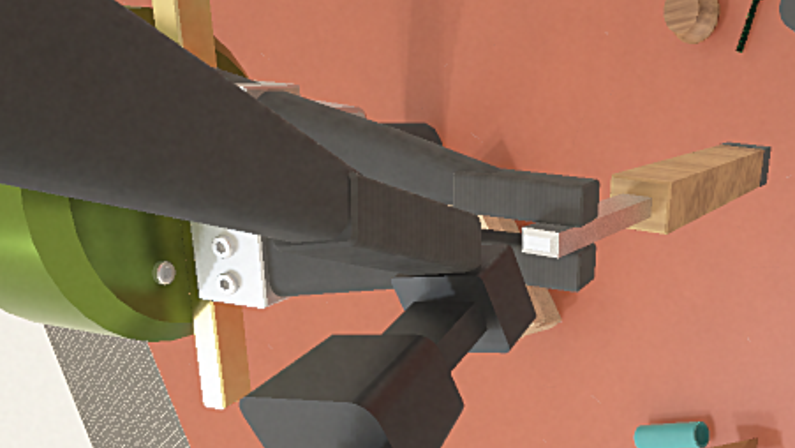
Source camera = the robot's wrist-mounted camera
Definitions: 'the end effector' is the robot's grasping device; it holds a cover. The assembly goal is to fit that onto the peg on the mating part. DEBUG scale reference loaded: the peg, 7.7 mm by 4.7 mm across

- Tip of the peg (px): (537, 243)
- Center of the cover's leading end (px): (481, 282)
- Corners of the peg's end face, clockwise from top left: (524, 235), (550, 239), (549, 252), (524, 247)
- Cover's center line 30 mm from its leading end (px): (361, 410)
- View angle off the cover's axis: 46 degrees
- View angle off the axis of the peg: 30 degrees
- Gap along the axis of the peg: 31 mm
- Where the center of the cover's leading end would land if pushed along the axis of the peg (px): (571, 244)
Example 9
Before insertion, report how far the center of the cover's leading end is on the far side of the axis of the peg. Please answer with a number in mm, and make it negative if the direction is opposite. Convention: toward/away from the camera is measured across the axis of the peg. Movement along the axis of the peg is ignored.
-7
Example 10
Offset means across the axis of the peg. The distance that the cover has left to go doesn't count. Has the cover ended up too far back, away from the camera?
No
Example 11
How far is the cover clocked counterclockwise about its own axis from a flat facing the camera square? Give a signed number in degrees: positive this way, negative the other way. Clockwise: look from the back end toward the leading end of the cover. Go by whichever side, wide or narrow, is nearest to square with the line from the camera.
-35
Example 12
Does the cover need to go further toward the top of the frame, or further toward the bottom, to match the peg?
Further toward the top
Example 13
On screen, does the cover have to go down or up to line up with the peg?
Up
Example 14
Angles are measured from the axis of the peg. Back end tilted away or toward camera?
away
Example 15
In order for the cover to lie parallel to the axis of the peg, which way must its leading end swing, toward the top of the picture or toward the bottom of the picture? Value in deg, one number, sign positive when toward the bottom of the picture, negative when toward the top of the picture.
17
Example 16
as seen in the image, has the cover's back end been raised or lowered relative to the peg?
it's been lowered.
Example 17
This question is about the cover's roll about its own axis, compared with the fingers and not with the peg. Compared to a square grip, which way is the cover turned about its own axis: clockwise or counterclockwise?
Clockwise
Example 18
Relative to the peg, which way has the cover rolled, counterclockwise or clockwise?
Counterclockwise
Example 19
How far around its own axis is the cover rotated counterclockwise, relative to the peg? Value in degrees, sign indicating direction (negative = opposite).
12
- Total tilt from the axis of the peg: 19 degrees
